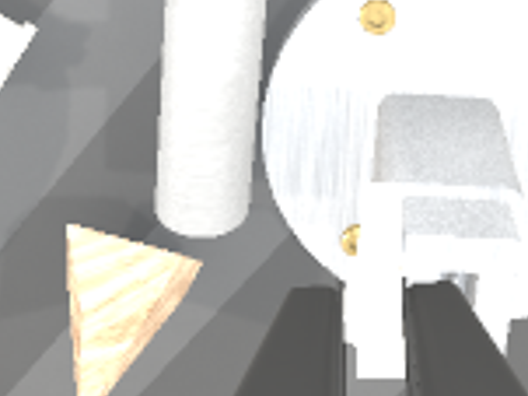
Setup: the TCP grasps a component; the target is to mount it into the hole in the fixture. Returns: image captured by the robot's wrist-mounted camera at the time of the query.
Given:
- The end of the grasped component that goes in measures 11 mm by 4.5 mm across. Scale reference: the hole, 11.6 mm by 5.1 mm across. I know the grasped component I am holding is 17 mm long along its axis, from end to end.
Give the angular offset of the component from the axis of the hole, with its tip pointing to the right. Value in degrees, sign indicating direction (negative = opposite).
4
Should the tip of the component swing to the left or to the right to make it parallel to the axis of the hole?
left
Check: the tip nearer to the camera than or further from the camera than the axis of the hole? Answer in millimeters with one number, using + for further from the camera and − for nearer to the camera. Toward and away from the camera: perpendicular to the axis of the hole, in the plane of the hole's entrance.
-15
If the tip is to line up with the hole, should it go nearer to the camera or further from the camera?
further
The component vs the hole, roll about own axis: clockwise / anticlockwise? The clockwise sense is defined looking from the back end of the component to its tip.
anticlockwise
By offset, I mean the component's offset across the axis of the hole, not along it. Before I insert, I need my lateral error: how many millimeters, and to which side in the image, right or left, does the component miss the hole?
8 mm, left
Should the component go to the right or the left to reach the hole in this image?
The right
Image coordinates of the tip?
(383, 217)
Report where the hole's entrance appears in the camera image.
(454, 309)
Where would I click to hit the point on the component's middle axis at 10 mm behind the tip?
(380, 278)
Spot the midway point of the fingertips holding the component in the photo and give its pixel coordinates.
(373, 307)
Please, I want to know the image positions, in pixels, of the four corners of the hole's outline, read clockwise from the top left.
(439, 271), (479, 273), (469, 346), (430, 344)
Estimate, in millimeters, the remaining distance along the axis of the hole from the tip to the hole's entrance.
0 mm
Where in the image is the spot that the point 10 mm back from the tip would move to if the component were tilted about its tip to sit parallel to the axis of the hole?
(387, 276)
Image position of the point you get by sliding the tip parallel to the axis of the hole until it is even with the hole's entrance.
(382, 215)
